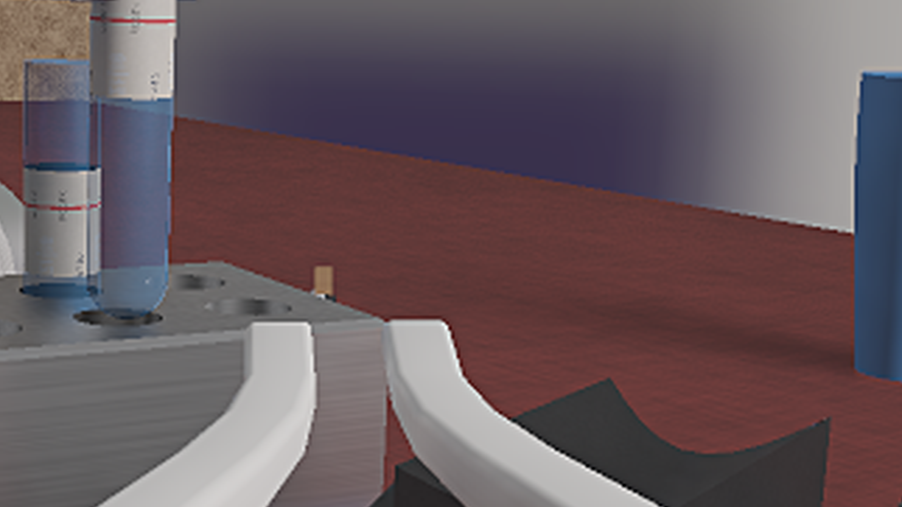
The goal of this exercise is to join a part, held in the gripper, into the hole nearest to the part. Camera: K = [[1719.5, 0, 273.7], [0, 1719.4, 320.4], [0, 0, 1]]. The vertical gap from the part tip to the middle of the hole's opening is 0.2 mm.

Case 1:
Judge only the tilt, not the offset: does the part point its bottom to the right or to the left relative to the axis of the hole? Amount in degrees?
Left, 0.4°
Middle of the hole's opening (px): (118, 317)
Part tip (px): (126, 317)
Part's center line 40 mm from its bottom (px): (131, 64)
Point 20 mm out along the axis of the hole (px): (119, 192)
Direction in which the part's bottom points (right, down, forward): [-0.04, 0.98, 0.21]
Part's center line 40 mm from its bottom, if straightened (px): (129, 64)
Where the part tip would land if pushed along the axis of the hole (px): (126, 318)
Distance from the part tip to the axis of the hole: 1.7 mm
